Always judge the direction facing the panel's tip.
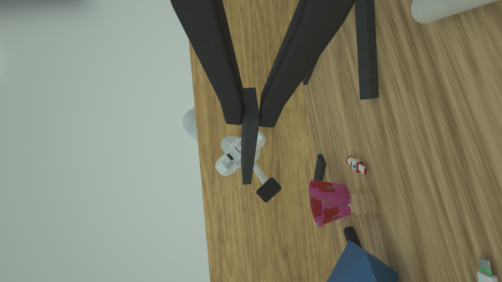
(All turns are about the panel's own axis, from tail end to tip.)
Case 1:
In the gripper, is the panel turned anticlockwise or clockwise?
clockwise

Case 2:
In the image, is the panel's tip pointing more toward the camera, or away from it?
away

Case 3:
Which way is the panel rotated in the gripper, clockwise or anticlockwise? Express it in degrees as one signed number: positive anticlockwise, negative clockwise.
-9
